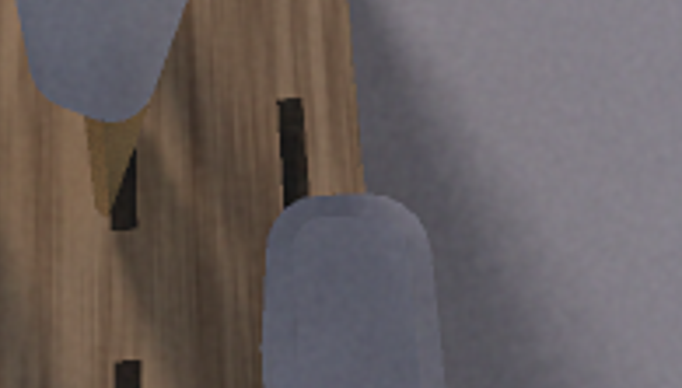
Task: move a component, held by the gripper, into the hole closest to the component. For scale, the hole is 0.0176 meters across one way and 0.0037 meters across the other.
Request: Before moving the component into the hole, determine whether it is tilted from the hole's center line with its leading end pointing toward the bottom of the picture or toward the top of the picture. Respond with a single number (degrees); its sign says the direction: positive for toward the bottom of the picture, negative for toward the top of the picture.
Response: 1
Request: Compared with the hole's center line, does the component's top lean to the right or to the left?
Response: right
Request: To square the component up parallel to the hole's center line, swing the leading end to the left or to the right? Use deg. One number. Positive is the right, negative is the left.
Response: 4
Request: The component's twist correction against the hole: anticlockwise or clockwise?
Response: The twist correction is anticlockwise.
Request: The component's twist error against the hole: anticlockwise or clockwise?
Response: The twist error is clockwise.
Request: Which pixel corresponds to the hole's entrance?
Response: [122, 165]
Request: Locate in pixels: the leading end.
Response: [123, 166]
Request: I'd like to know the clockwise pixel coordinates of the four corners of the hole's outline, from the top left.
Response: [108, 104], [134, 103], [137, 229], [111, 230]
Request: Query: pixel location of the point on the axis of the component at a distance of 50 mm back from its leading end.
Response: [119, 71]
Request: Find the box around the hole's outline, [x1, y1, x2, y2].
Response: [108, 103, 137, 230]
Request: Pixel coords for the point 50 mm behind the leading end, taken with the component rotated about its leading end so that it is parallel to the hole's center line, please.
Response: [93, 80]
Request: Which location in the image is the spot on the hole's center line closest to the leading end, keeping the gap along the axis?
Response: [122, 164]
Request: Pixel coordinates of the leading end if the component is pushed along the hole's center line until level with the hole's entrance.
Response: [123, 167]
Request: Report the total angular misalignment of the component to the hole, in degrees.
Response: 4 deg
